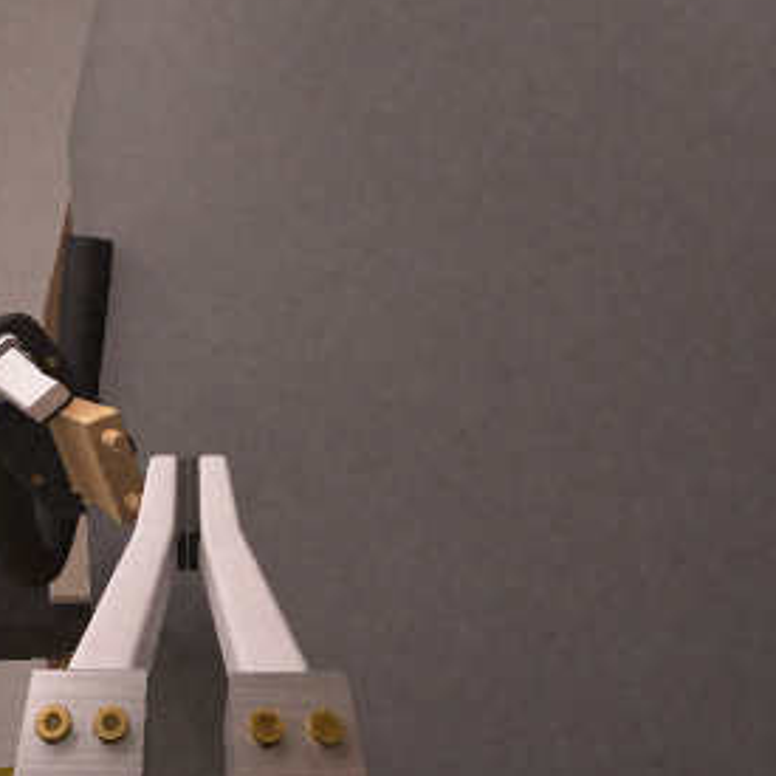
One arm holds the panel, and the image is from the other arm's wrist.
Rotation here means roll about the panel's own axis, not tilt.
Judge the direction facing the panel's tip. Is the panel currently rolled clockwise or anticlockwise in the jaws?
Clockwise
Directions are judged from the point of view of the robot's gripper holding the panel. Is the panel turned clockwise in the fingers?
No
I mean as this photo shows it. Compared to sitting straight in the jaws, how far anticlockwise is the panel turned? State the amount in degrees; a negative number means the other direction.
-20
